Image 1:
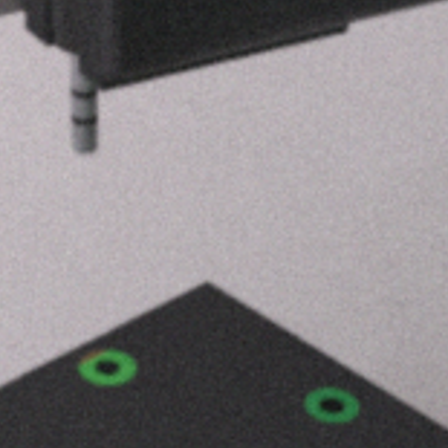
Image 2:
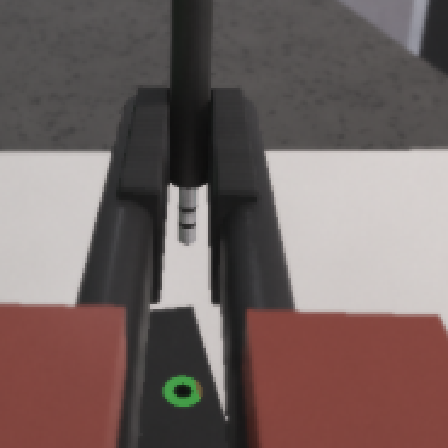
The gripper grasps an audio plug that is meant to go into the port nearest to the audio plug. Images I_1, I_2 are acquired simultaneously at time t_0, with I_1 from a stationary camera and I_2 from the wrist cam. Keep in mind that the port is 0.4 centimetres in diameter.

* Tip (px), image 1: (84, 150)
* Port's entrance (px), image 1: (107, 367)
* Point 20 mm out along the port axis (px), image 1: (108, 250)
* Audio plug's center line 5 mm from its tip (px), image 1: (84, 113)
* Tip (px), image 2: (186, 242)
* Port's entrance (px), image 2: (182, 391)
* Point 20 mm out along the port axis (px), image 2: (184, 317)
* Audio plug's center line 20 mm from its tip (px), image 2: (188, 151)
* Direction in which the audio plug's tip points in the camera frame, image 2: [-0.01, 0.90, 0.43]
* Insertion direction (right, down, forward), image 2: [-0.01, 0.90, 0.43]
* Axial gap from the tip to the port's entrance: 35.6 mm
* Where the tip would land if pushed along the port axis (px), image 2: (183, 378)
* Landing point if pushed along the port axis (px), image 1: (86, 374)
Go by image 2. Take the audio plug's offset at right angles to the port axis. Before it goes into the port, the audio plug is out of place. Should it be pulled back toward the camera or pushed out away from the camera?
Pulled back
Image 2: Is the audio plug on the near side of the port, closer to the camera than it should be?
No
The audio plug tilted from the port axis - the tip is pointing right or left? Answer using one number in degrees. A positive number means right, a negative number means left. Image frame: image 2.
0
